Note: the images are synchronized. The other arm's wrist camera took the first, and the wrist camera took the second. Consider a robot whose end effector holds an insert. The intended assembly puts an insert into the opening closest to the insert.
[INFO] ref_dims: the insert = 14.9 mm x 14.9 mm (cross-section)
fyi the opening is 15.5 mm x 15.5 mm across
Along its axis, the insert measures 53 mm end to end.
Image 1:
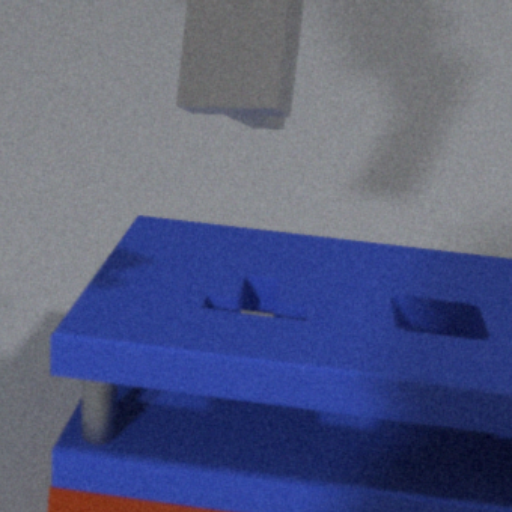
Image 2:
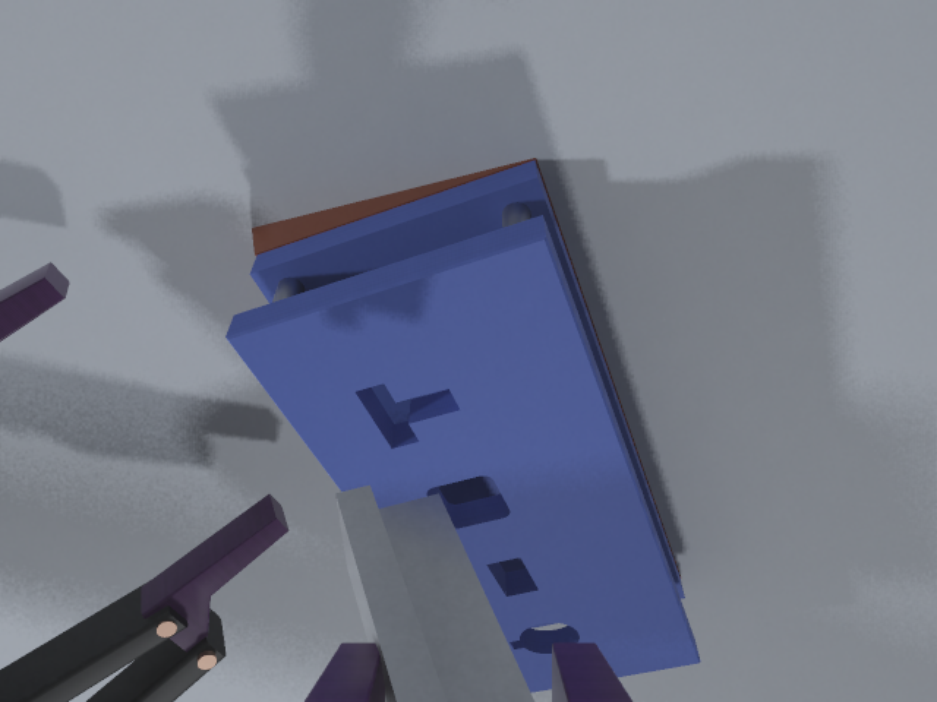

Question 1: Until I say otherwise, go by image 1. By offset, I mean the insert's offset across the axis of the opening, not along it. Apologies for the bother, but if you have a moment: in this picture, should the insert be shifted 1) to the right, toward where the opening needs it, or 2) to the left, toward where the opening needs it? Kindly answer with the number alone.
1
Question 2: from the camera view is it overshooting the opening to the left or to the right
to the left
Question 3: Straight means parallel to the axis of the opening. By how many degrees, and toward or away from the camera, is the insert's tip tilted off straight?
21 degrees, toward the camera.
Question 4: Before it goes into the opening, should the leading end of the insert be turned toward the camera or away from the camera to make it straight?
away
